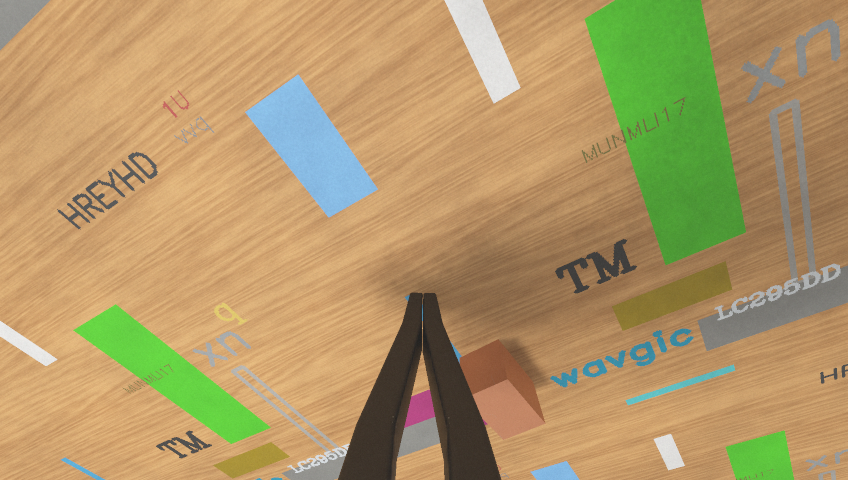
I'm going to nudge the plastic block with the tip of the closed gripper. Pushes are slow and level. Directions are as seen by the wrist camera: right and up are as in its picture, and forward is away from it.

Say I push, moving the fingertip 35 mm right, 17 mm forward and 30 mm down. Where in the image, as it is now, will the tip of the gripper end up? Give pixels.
(504, 372)

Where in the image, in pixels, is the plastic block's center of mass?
(500, 389)

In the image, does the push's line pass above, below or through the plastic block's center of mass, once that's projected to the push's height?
Above it

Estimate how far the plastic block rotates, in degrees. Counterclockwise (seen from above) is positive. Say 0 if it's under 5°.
-28
